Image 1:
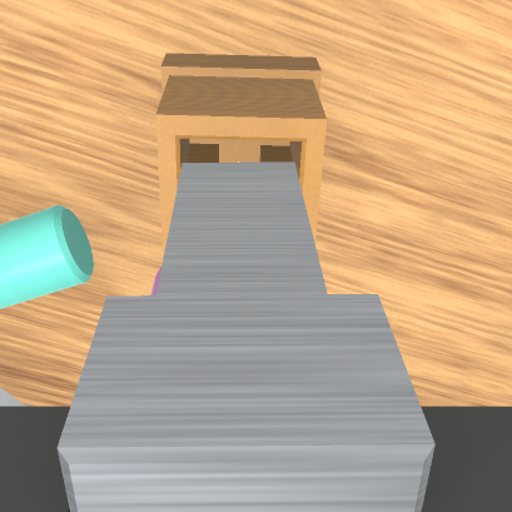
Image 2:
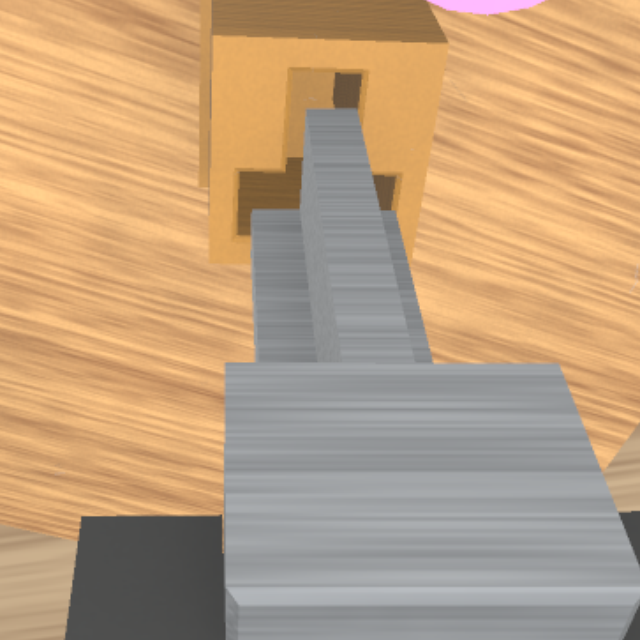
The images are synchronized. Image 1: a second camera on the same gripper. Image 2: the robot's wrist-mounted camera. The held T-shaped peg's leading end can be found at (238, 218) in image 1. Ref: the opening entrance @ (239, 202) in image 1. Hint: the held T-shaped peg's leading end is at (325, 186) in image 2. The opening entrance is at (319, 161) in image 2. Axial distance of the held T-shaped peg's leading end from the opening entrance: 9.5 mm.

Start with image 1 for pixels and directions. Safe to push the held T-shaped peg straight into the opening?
Yes. It's lined up and straight, so push it straight in.
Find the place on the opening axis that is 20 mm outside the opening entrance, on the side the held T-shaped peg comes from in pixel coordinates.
(239, 237)
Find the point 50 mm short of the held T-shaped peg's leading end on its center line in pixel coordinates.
(241, 326)
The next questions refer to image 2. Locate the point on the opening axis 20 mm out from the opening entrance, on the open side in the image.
(330, 215)
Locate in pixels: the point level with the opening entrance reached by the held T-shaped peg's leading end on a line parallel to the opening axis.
(320, 162)
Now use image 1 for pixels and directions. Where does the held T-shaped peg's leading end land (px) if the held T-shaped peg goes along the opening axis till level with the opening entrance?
(239, 202)
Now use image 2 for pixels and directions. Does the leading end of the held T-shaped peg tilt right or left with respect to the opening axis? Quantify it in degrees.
right, 1°
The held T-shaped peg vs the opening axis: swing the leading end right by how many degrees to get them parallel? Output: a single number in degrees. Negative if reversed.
-1
